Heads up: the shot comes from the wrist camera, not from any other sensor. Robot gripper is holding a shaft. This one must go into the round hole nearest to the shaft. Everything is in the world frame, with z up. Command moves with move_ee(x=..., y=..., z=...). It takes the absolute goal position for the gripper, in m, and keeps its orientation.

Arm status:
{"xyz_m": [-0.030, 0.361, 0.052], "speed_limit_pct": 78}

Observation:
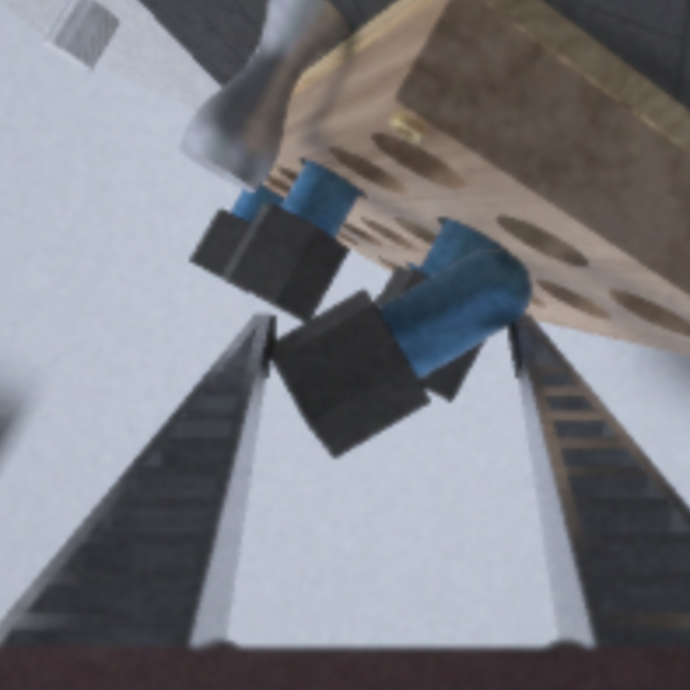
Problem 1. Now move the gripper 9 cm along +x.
move_ee(x=0.060, y=0.361, z=0.052)
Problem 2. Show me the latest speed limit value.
78%
